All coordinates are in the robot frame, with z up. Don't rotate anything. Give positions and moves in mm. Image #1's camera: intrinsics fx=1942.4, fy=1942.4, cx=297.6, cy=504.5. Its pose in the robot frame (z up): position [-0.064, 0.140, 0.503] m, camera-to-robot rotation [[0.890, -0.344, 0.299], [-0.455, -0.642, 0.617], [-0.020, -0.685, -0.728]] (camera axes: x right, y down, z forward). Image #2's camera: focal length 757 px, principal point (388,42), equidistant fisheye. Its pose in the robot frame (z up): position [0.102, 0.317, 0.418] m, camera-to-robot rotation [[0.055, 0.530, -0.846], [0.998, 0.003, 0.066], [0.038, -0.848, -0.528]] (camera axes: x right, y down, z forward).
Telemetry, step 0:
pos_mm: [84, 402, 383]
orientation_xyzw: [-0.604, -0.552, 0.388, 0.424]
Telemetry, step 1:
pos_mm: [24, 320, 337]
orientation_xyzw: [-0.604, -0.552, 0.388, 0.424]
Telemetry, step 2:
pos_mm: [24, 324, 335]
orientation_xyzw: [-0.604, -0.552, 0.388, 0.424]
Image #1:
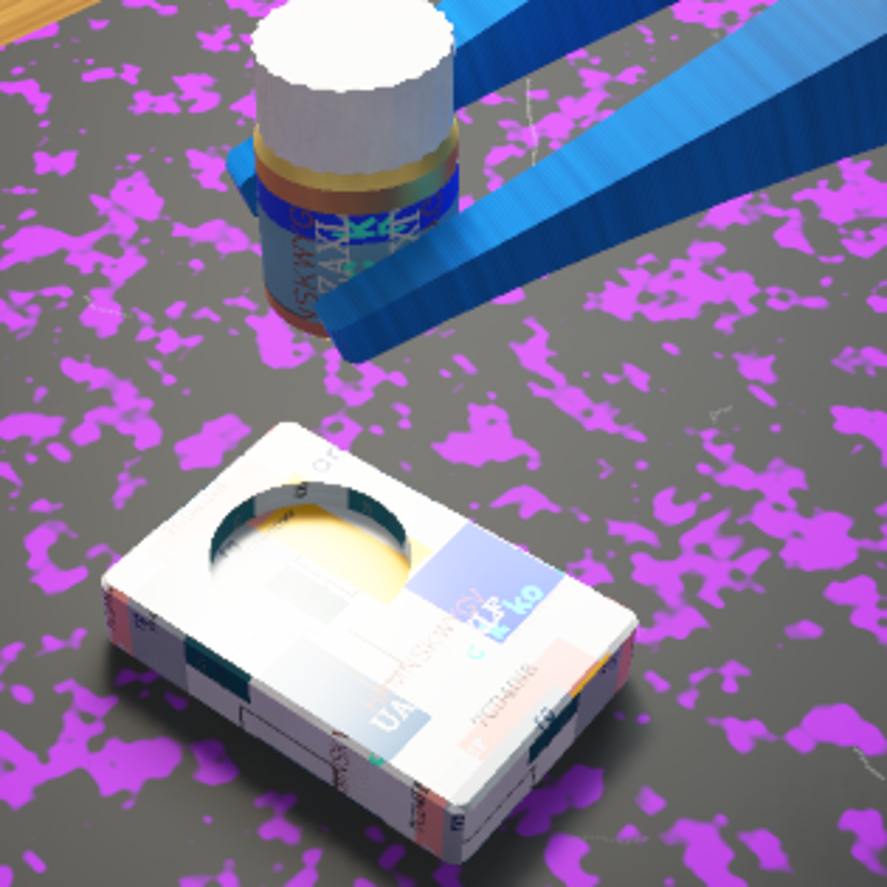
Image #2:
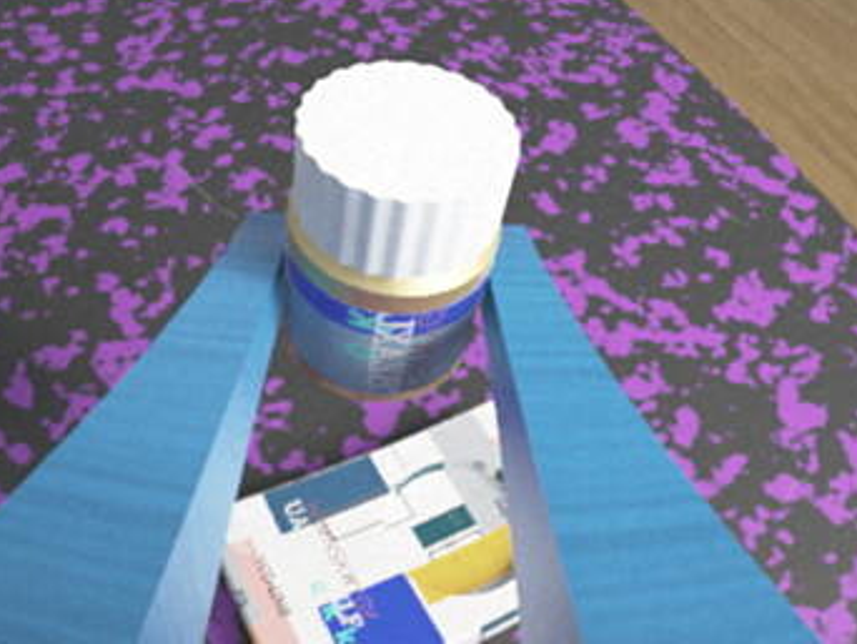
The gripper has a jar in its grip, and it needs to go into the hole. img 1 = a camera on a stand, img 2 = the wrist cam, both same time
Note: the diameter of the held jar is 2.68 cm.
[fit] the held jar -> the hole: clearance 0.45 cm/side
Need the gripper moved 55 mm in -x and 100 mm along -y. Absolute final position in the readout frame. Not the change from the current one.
[-31, 224, 335]

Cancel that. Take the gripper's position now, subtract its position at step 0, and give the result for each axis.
[-60, -78, -48]

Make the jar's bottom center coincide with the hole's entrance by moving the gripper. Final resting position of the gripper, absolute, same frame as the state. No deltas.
[26, 346, 258]
